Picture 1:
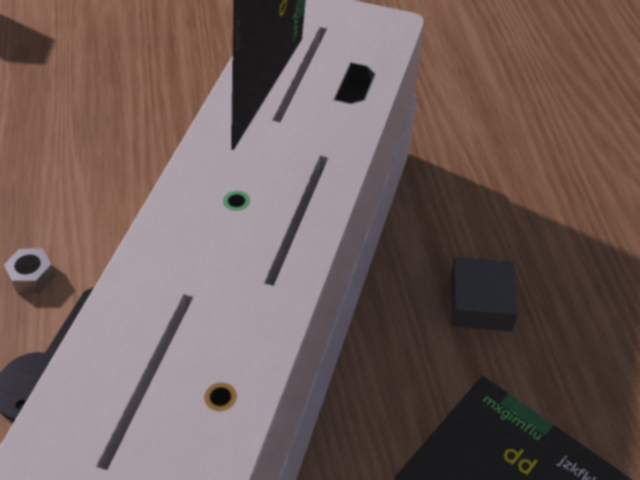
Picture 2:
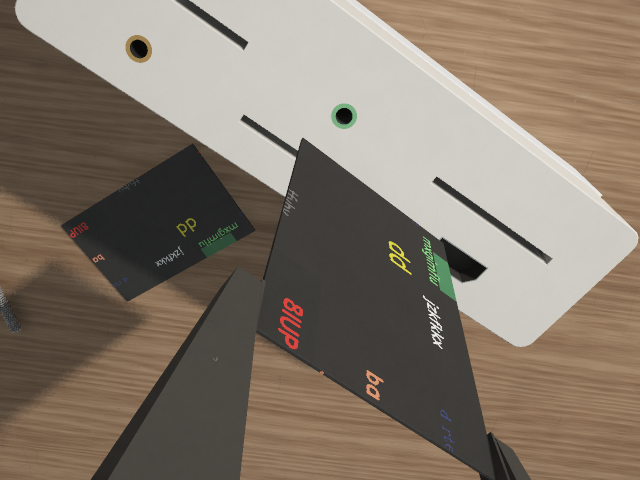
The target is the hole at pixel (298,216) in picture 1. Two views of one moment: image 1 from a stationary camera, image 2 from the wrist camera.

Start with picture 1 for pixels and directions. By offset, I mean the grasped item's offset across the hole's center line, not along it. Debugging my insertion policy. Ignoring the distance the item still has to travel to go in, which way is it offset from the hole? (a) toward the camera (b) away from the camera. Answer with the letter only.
b

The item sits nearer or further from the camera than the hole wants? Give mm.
Further, 19.4 mm.

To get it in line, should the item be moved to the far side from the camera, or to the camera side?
To the camera side, 19.4 mm.

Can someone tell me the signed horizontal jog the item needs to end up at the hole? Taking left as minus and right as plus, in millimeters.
+8.8 mm

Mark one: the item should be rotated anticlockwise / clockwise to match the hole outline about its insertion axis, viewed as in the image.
anticlockwise

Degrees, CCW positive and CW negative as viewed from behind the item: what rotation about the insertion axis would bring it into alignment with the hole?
3°

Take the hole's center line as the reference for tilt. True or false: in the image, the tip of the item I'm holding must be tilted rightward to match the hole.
True
